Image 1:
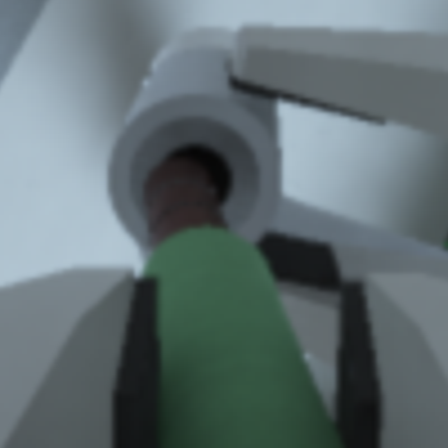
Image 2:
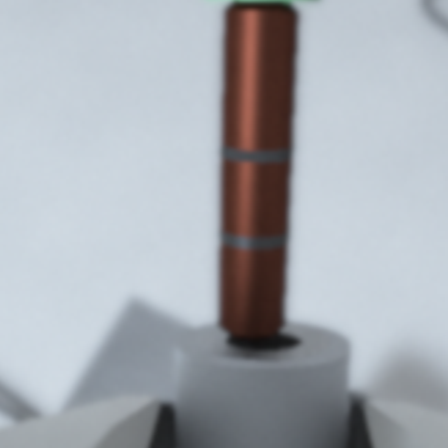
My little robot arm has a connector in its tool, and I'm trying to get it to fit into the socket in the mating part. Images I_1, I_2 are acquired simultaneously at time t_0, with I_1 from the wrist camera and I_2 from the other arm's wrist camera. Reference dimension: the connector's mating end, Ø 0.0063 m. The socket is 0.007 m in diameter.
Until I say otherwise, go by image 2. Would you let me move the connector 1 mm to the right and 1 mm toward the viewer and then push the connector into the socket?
Not yet. Tilt the connector's back end 7° away from the viewer, pivoting on its tip. Then make that move, and slide it straight in.
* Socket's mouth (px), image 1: (194,180)
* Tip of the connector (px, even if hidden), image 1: (176,189)
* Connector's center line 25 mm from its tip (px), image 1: (199,271)
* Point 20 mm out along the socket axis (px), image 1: (184,238)
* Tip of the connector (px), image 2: (251,332)
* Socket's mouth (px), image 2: (263,341)
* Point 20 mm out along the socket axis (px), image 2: (268,118)
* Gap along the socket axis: 0 mm
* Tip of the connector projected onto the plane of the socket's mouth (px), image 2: (251,336)
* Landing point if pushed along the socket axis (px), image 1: (177,188)
